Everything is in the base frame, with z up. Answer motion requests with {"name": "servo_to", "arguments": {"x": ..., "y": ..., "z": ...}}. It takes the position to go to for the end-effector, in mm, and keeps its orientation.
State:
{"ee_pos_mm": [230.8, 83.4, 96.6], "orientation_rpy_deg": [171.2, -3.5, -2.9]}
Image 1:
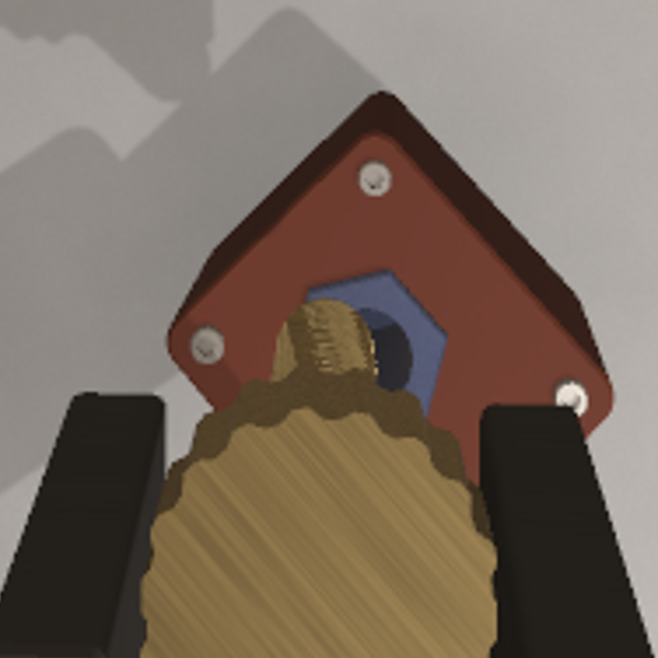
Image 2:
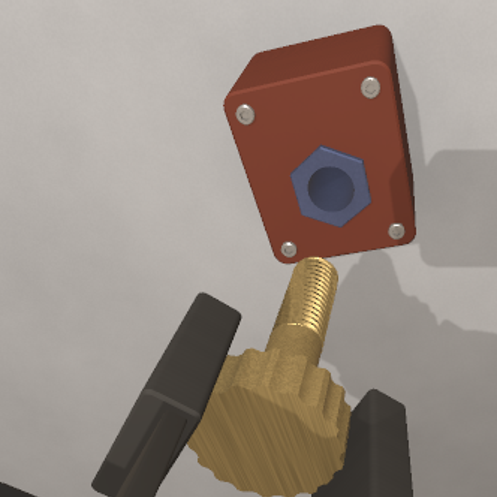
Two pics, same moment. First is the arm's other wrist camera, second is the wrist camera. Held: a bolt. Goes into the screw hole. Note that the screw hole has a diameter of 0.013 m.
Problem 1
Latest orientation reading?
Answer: [171.2, -3.5, -2.9]
